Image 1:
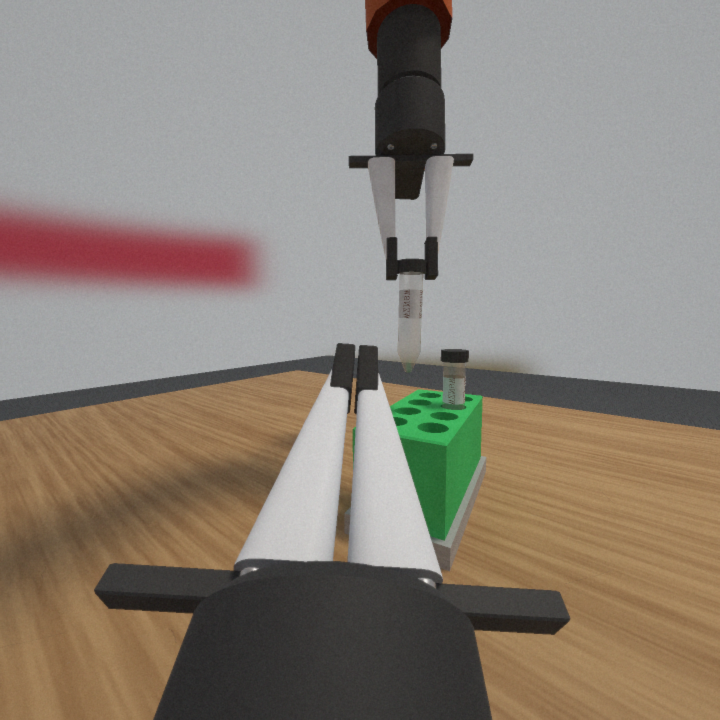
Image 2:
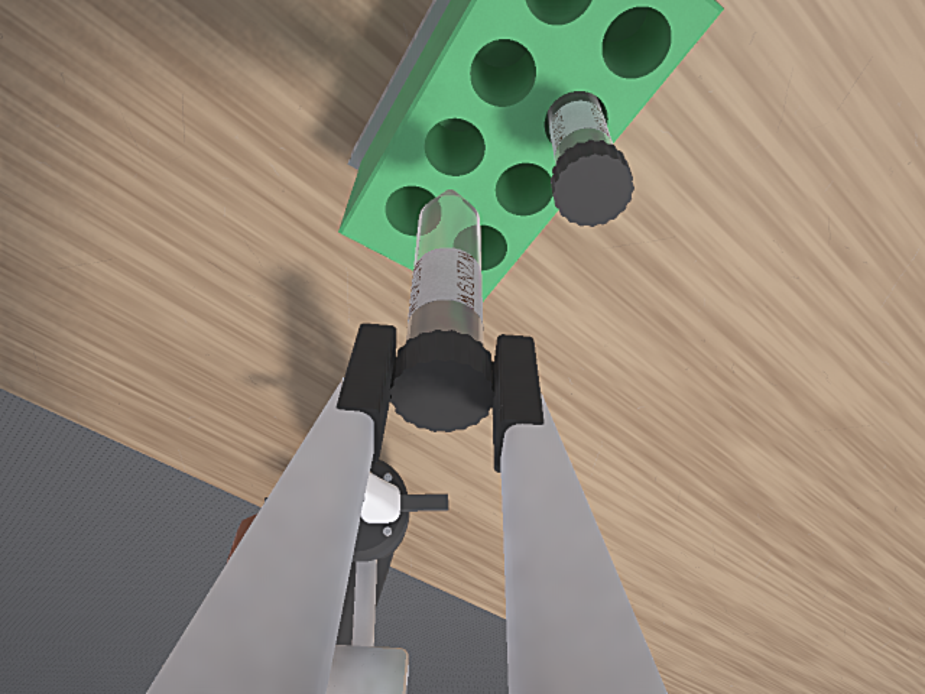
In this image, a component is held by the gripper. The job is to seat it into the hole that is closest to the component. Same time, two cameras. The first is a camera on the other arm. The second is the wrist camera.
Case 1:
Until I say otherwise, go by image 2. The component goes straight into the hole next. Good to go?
Yes. It's lined up and straight, so slide it straight in.
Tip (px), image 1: [408, 372]
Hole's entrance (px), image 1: [407, 410]
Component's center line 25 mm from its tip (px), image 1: [409, 343]
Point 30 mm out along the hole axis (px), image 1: [408, 377]
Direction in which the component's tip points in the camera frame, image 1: [-0.02, 0.99, 0.12]
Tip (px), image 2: [450, 195]
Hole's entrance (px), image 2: [454, 148]
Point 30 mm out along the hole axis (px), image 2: [451, 186]
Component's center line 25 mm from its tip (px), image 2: [448, 236]
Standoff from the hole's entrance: 34 mm
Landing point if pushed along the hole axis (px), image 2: [454, 150]
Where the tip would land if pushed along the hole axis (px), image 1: [407, 411]
